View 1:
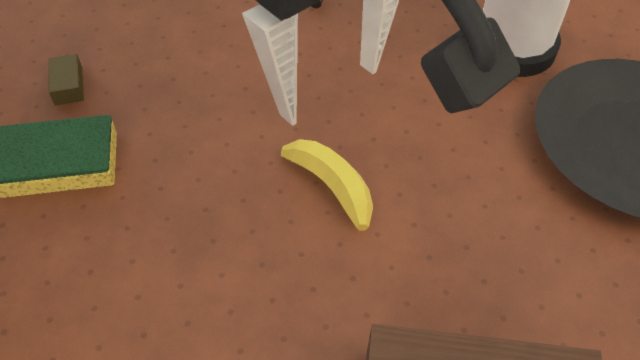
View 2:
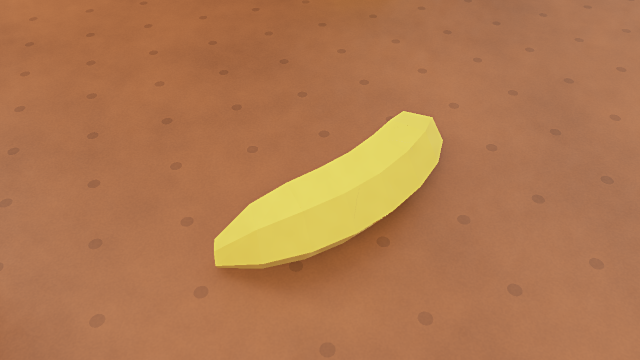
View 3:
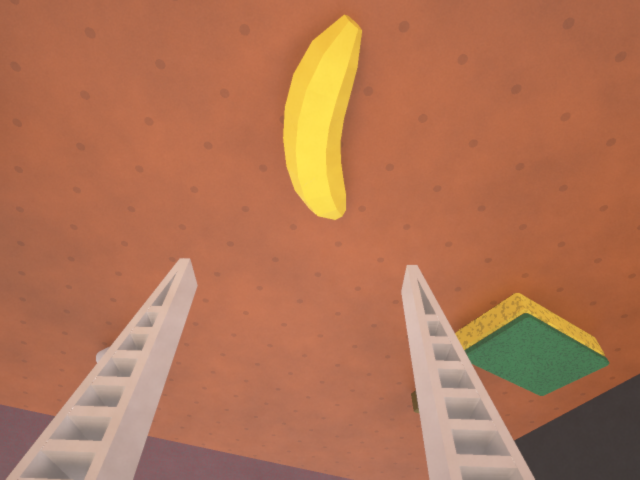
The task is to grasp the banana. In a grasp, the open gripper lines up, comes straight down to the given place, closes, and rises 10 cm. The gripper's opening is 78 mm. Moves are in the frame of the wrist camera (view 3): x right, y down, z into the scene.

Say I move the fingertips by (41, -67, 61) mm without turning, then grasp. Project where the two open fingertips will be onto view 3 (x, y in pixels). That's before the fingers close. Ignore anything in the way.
(308, 134) and (458, 137)

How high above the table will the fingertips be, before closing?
6 mm

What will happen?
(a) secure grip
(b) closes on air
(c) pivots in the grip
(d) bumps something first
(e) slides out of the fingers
d
